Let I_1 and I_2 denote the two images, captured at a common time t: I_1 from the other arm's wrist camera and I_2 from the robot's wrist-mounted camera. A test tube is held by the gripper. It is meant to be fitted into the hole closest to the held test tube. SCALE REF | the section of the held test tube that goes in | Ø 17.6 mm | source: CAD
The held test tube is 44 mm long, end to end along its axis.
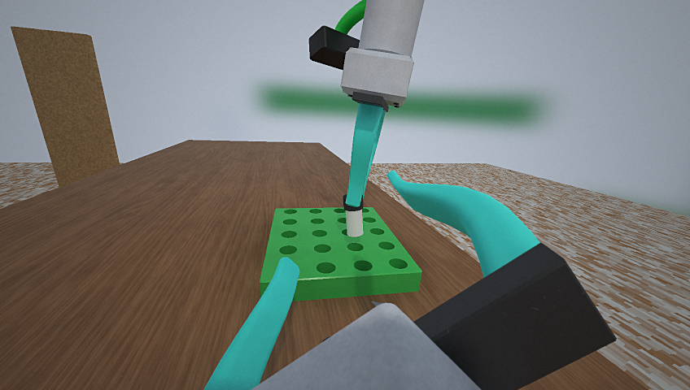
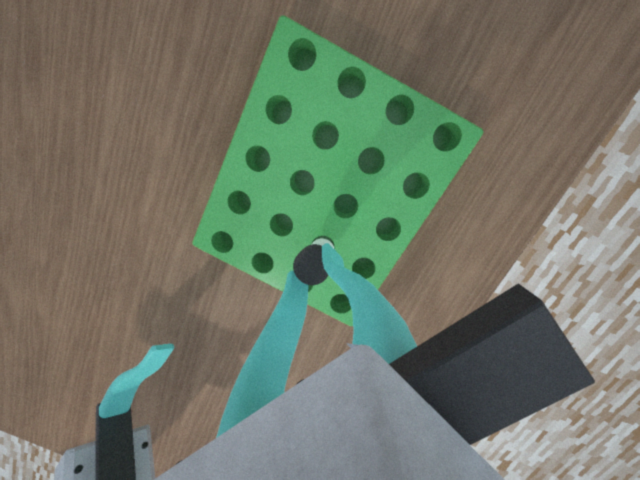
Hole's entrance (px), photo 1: (355, 246)
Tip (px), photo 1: (355, 234)
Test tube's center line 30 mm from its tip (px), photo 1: (353, 208)
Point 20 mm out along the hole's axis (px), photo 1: (356, 230)
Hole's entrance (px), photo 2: (322, 246)
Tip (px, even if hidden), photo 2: (322, 250)
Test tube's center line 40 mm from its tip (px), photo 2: (312, 265)
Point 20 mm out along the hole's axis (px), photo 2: (320, 256)
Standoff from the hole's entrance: 14.3 mm
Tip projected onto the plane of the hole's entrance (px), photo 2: (323, 244)
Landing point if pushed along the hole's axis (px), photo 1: (354, 245)

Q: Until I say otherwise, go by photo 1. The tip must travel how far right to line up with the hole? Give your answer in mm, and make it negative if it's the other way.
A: +0.9

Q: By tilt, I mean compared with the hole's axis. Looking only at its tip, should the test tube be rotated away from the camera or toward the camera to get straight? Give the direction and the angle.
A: Away from the camera, 2.8°

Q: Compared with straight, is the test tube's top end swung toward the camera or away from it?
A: The top end is swung away from the camera.

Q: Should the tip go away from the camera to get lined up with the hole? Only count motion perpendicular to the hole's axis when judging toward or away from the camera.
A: No

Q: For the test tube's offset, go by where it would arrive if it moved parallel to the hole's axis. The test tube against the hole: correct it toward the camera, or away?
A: toward the camera

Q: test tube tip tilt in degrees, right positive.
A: 7.0

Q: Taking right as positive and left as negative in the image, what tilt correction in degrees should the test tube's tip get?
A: -7.0°
